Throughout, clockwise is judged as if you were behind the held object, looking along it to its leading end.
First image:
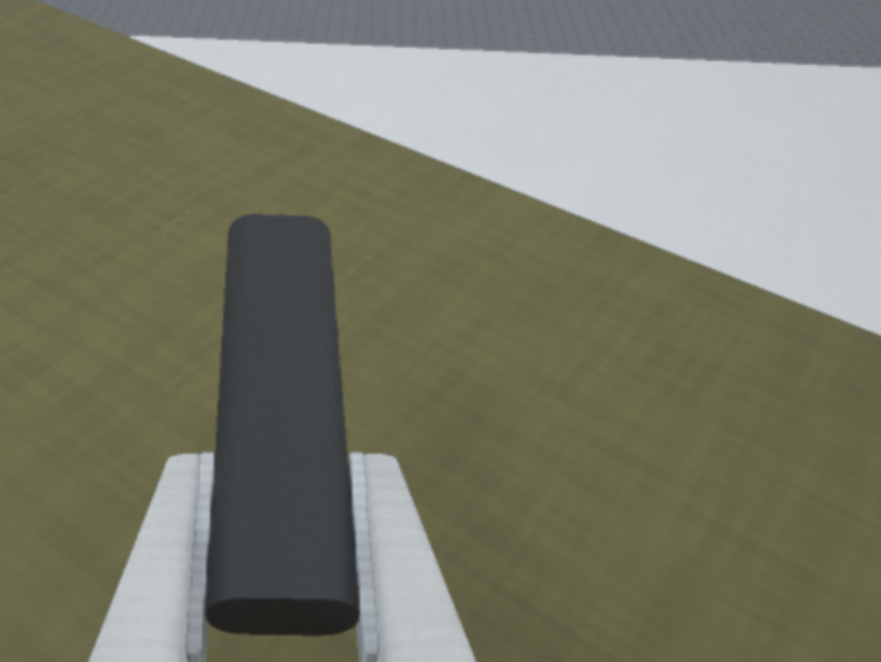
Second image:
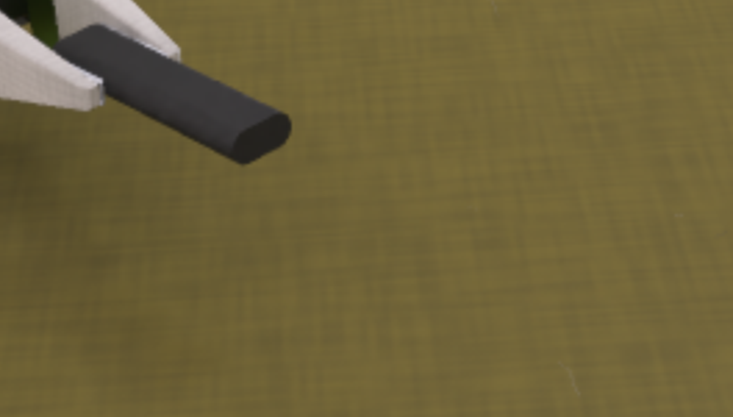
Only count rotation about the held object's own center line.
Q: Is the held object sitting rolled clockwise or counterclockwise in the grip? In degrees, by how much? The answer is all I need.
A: 3 degrees clockwise
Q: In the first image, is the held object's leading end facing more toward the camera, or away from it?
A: away
